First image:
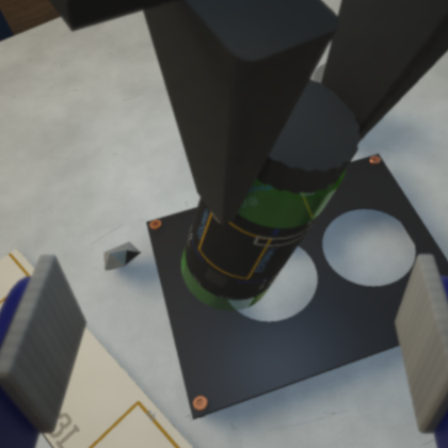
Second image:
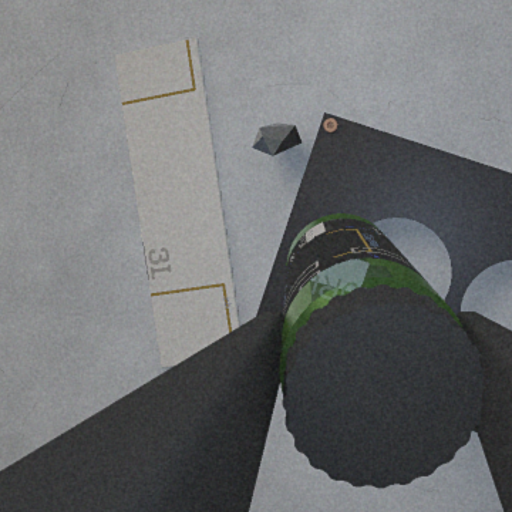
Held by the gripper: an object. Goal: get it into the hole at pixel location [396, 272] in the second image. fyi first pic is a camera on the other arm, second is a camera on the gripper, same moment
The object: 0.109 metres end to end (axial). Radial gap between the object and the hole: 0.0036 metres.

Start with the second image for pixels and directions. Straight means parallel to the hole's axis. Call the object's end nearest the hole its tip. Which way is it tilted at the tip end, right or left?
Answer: left

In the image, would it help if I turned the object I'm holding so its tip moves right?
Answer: Yes

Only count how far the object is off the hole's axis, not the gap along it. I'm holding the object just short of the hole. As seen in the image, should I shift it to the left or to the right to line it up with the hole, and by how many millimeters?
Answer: To the right, 22.7 mm

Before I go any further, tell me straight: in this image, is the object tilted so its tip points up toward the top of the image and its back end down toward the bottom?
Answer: Yes

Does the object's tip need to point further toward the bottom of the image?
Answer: Yes

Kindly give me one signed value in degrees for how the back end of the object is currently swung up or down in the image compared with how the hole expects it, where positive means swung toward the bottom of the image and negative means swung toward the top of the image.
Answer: +12°

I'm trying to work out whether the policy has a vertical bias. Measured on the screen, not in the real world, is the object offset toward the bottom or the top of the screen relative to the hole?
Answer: Top

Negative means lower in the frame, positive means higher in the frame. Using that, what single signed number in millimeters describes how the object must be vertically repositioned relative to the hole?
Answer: -4.6 mm

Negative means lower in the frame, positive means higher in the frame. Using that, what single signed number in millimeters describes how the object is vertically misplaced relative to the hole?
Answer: +4.6 mm
